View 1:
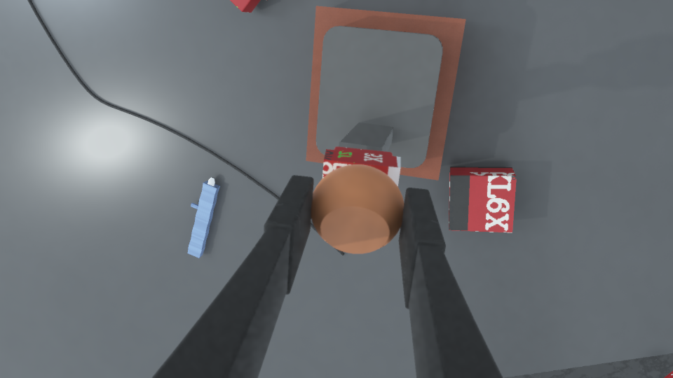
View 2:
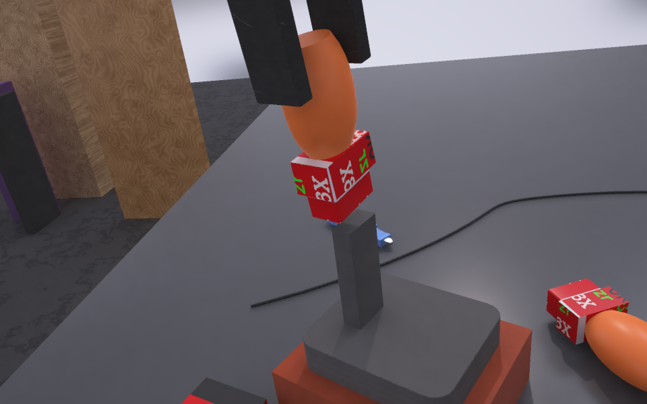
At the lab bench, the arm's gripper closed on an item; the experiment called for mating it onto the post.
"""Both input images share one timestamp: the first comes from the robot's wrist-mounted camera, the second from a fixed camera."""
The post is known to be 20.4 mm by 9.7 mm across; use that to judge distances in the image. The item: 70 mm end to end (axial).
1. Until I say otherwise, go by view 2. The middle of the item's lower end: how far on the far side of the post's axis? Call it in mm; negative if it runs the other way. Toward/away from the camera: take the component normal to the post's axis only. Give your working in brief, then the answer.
View 2: leading end at x=343, y=203, post at x=353, y=221
View 1: leading end at x=361, y=165, post at x=359, y=154
Let g be the gap along the axis, d the offset away from view 2's camera, and s the offset to the right in view 2
s ≈ -3.5 mm
In view 2 it looks 7.8 mm out along the axis: 0.88 g + 0.47 d = 7.8
In view 1 it looks 3.2 mm out along the axis: 0.3 g + 0.87 d - 0.39 s = 3.2
Solving: g = 9.5 mm, d = -1.2 mm
Answer: -1.2
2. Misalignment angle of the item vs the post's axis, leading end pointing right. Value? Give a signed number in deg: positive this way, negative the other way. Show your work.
Leading end at x=343, y=203
50 mm back along its center line: x=318, y=93
If it were straight, that would be at x=329, y=87
The difference has a component of 11.4 px left
At about 2.65 px/mm, that's 11.4 / 2.65 = 4.3 mm
Its rear end leans asin(4.3 / 50) = 5° that way, so its leading end points right
Answer: 5
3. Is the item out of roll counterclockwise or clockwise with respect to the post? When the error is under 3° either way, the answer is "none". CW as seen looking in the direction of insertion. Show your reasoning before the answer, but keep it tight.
Across its leading end, its midline runs from x=329, y=200 to x=358, y=206
Matched to the post, that would run from x=329, y=200 to x=358, y=206
So it's rolled about 0°
Answer: none
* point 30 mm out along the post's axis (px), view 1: x=346, y=172
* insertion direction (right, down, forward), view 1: [0.21, -0.32, 0.92]
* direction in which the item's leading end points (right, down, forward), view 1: [0.08, -0.34, 0.94]
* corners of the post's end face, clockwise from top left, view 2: x=330, y=229, x=357, y=208, x=375, y=213, x=349, y=234
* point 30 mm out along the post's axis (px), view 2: x=346, y=156
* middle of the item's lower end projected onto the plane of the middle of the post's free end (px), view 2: x=345, y=223
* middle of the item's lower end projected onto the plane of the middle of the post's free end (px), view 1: x=365, y=159
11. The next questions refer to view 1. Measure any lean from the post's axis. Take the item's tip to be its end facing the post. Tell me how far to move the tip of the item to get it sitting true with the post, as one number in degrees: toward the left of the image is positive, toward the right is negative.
-8°
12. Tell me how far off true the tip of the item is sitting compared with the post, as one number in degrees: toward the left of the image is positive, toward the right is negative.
8°
